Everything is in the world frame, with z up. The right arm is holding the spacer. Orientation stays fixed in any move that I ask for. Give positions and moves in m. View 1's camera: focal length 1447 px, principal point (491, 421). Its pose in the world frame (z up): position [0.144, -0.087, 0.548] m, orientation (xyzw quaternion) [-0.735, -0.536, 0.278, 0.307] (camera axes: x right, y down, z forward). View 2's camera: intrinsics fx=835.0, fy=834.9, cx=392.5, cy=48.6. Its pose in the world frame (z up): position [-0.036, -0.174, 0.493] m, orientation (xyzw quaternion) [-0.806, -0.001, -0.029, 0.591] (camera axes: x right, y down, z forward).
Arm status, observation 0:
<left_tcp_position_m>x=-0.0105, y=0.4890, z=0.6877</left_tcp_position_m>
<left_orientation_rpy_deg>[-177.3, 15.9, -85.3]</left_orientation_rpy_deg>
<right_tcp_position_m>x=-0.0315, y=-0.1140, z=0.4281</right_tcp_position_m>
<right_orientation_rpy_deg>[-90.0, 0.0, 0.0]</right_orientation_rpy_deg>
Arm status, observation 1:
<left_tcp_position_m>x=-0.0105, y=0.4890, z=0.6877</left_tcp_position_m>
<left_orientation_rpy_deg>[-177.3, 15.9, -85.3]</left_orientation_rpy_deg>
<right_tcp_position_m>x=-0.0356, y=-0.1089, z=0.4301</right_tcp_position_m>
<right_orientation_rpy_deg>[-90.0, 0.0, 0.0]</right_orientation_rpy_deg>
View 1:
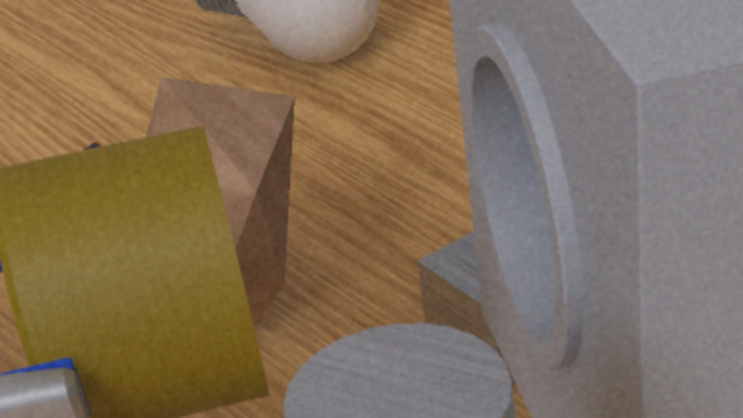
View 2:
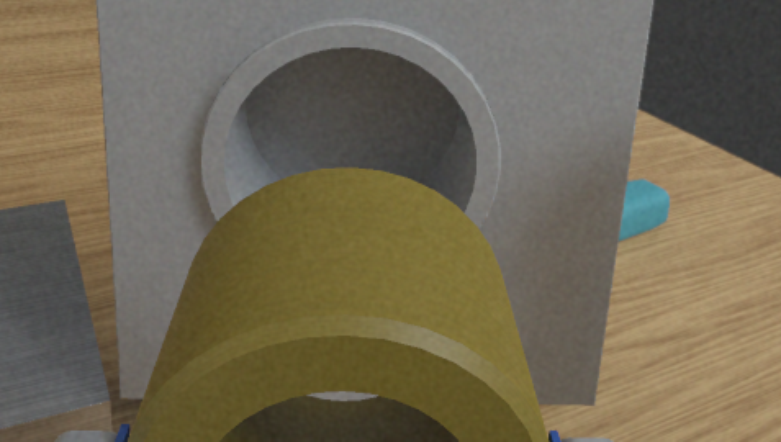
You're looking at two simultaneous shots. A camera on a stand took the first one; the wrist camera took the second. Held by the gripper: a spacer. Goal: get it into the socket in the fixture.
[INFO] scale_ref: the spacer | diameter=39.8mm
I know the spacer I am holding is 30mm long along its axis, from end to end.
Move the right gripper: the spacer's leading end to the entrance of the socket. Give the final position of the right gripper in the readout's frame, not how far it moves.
x=-0.0356, y=-0.0673, z=0.4300
